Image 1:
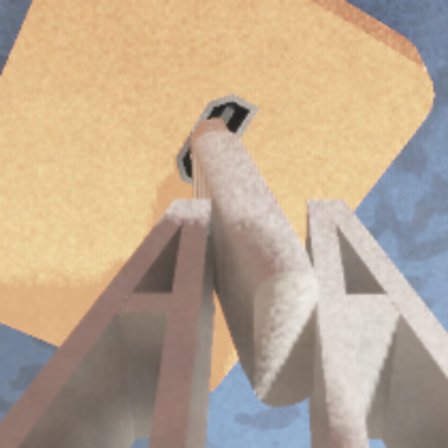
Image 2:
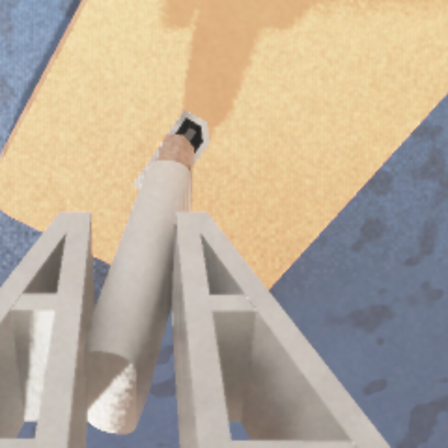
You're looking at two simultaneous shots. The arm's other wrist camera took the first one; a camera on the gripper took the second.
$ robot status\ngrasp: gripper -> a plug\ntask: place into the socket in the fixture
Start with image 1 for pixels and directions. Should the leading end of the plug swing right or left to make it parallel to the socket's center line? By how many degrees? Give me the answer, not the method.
right, 12°
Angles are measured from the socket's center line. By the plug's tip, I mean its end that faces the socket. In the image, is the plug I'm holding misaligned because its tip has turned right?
No
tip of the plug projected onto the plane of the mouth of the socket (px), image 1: (209, 145)
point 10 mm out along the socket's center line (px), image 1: (208, 174)
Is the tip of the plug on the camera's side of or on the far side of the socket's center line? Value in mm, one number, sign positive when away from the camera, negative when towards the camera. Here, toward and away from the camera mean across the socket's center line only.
0.8
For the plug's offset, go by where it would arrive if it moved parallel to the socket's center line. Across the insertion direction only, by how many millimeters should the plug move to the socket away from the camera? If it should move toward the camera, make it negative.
-0.8 mm
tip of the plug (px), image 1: (207, 165)
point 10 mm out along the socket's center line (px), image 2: (177, 187)
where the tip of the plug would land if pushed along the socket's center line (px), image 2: (177, 153)
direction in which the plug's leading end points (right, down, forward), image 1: [-0.20, -0.47, 0.86]
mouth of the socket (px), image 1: (212, 141)
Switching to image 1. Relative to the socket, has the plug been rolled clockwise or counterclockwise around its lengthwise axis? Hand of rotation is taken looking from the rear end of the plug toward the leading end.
counterclockwise
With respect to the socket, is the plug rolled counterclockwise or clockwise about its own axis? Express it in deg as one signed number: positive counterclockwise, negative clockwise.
30
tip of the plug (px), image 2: (179, 171)
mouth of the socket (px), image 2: (174, 158)
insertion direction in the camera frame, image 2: [0.02, -0.59, 0.81]
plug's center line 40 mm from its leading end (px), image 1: (273, 312)
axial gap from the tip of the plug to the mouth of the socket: 6.1 mm
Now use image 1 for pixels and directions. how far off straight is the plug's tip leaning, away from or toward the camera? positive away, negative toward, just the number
+8°
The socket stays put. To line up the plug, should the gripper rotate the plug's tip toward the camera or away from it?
Rotate the tip 8° toward the camera.
